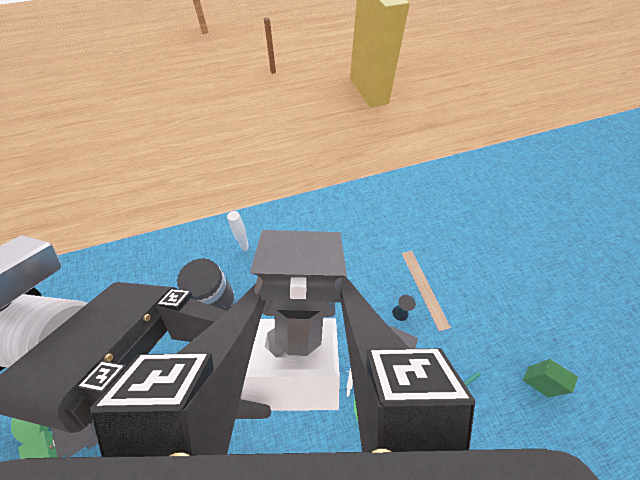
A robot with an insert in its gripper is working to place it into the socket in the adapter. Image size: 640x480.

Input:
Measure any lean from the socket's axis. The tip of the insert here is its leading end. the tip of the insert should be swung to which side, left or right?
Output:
right
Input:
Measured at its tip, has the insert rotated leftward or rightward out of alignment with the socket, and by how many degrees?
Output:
Leftward, 3°
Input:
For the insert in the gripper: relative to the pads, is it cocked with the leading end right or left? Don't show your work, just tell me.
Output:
Left
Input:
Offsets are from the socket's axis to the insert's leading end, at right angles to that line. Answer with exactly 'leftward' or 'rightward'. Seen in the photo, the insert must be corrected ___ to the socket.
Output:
leftward
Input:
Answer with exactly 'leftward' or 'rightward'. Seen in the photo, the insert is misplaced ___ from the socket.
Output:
rightward
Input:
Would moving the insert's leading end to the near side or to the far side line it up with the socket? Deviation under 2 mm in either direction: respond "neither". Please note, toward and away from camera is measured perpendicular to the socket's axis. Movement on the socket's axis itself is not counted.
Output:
Far side
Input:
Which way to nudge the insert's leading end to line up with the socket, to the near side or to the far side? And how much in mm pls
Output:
Far side, 4.2 mm
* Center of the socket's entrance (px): (287, 339)
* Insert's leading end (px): (298, 338)
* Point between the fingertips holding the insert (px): (303, 281)
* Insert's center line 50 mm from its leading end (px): (299, 262)
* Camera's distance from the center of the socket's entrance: 18.6 cm
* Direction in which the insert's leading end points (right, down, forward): [-0.04, 0.86, 0.50]
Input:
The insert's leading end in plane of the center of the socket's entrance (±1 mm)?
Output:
No
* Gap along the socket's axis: 4.6 mm
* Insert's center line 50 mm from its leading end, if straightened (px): (293, 261)
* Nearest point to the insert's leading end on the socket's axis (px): (287, 333)
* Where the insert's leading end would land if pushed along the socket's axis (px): (299, 343)
